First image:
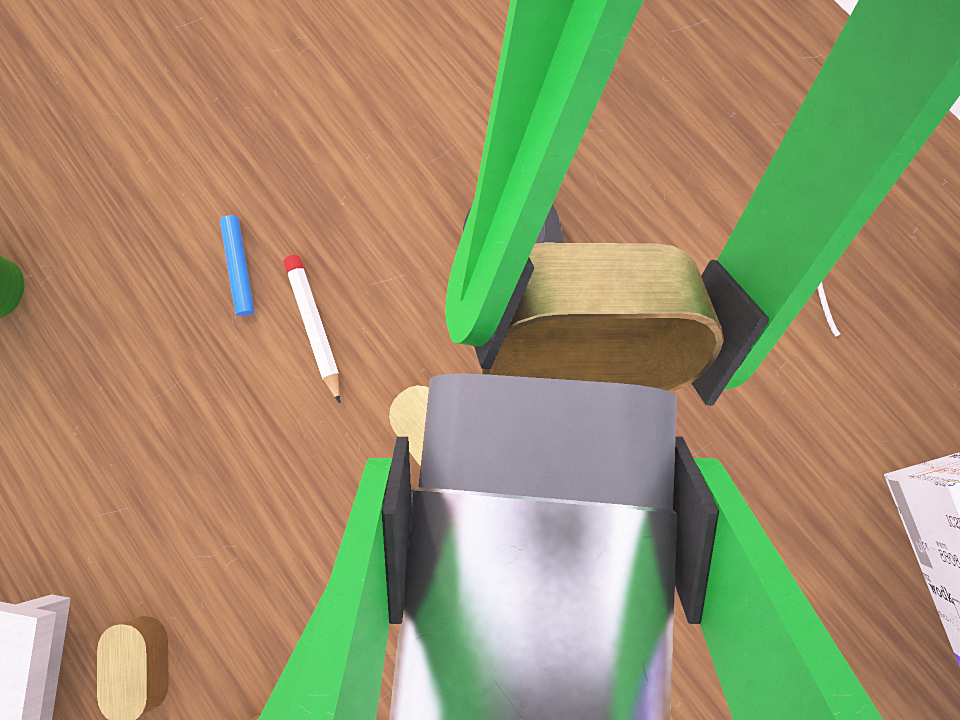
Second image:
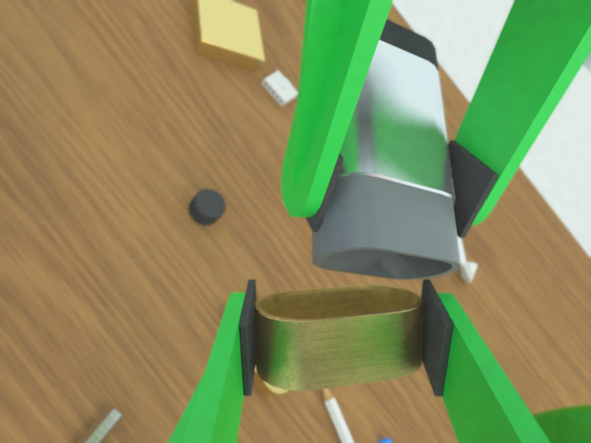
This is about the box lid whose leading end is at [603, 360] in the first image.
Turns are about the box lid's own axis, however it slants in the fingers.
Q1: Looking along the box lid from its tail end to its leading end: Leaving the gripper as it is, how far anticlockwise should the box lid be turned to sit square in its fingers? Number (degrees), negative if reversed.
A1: 15
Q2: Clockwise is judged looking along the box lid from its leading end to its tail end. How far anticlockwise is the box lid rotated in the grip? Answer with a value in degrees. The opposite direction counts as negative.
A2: 15
